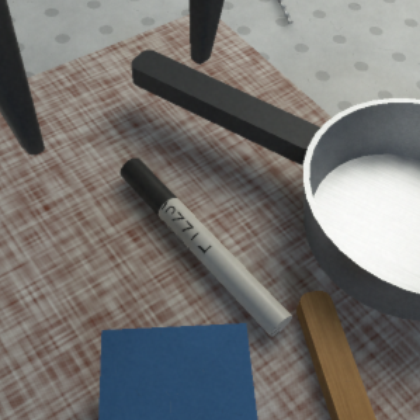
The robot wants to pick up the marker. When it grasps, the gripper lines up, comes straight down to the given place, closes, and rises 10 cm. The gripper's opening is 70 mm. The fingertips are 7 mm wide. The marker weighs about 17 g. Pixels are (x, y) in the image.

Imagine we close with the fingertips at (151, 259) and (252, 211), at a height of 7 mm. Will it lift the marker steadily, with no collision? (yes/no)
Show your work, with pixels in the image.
Way in: clear.
The fingers overlap it by 9 mm from their tips.
Width at the pads: 16 mm
Once gripped, the pads press on it about 5° from head-on.
Weight: about 17 g
Center of mass: (199, 240), 3 mm horizontally from the middle of where it's gripped
The pads can hold that.
Answer: yes
